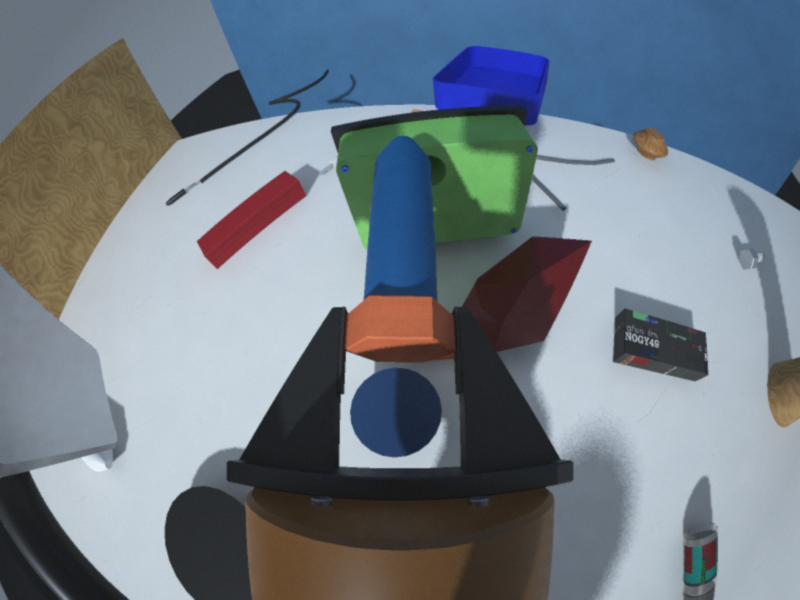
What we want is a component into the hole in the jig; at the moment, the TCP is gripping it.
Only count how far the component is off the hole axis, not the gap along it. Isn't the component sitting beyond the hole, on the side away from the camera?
No
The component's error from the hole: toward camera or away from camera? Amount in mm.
Toward camera, 30.8 mm.
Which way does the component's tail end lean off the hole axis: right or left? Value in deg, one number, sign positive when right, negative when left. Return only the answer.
-6
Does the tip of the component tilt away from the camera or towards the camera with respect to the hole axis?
towards
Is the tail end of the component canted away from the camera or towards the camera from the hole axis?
away
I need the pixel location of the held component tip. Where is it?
(403, 145)
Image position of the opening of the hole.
(425, 172)
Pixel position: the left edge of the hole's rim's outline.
(404, 175)
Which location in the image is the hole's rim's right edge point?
(446, 169)
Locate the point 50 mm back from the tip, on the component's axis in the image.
(401, 239)
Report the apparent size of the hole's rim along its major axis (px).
42 px
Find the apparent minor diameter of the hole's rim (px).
32 px
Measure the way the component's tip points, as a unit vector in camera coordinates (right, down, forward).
[0.02, -0.92, 0.40]
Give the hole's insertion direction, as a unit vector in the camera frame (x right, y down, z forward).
[-0.06, -0.87, 0.49]
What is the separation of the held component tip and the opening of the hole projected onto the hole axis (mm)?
17.9 mm
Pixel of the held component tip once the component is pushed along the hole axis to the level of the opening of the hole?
(400, 126)
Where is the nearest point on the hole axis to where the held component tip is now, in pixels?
(429, 193)
